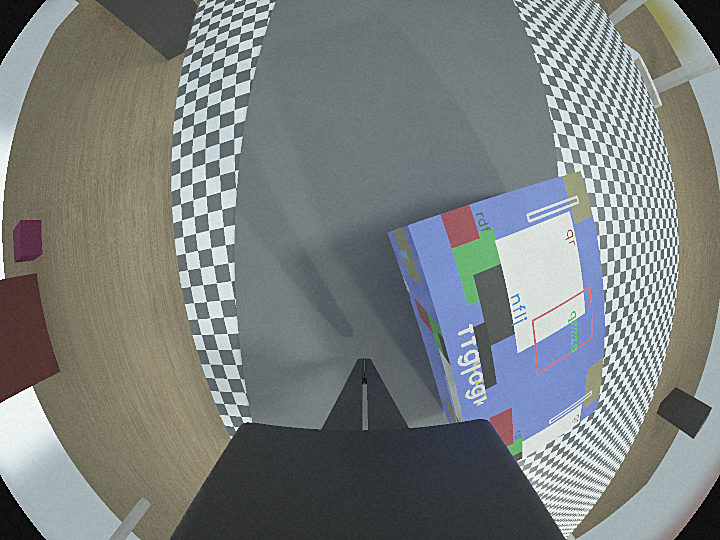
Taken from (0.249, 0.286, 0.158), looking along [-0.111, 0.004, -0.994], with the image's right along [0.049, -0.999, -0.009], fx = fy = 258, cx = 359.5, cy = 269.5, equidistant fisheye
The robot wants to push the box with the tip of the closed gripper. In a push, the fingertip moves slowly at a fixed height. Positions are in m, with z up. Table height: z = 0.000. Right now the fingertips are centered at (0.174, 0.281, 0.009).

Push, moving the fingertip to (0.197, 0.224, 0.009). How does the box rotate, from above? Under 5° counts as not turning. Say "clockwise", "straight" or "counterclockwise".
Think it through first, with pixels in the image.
The push goes from (364, 361) to (455, 328).
In the image, it goes mostly right.
The center of mass is at (507, 327). Projected to the push's height, it's at (487, 314).
The push's line passes through the center of mass.
Pushing right, through the center of mass, slides it with almost no turn.
Answer: straight
